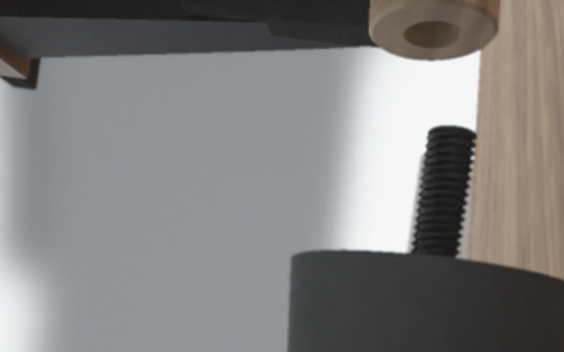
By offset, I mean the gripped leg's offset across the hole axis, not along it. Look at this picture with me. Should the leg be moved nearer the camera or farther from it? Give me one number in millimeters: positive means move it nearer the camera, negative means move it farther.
+1.8 mm

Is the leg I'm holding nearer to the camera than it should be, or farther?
It's farther than it should be.

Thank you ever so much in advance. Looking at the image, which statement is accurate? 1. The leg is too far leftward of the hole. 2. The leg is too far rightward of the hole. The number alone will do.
2

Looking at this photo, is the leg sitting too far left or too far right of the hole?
It's sitting too far right.

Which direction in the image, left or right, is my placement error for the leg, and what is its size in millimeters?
Right, 3.0 mm

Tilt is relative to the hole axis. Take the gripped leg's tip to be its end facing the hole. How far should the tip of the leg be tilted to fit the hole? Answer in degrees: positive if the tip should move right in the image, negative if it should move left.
-4°

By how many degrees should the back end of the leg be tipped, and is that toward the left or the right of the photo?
4°, toward the right.
